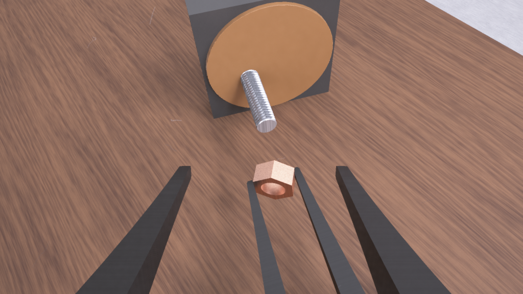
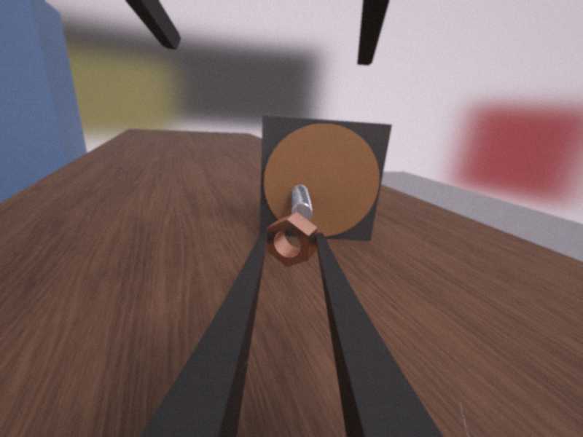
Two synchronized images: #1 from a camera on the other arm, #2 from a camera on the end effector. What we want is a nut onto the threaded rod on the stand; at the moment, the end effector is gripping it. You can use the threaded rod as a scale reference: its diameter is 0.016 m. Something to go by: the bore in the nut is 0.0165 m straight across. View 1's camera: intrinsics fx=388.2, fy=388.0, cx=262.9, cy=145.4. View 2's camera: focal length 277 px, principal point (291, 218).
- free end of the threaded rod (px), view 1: (266, 126)
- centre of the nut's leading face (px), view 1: (276, 171)
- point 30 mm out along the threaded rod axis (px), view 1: (278, 158)
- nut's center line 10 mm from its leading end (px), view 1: (274, 184)
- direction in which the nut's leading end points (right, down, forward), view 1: [0.17, -0.81, 0.56]
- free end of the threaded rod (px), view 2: (301, 213)
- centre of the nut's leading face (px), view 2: (296, 235)
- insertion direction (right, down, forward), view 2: [0.00, -0.36, 0.93]
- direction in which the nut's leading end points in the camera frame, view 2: [0.42, -0.31, 0.85]
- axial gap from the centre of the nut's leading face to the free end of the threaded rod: 40.1 mm
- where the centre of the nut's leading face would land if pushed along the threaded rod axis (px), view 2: (295, 212)
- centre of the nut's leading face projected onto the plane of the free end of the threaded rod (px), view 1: (261, 127)
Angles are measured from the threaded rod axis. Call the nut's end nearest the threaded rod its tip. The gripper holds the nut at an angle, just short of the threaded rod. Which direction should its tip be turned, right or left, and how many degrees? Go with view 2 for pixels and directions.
Left, 25 degrees
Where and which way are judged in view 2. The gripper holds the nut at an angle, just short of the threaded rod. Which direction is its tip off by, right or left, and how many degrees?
Right, 25 degrees
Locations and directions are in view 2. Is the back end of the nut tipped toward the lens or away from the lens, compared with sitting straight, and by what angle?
Toward the lens, 3°
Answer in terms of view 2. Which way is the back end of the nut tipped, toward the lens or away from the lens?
Toward the lens
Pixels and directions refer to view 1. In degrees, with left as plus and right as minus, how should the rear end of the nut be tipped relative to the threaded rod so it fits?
-25°
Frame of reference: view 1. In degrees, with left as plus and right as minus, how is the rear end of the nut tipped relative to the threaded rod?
+25°
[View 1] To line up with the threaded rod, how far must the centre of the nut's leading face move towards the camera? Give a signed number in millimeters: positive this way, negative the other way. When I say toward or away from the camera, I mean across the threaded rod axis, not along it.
-0.9
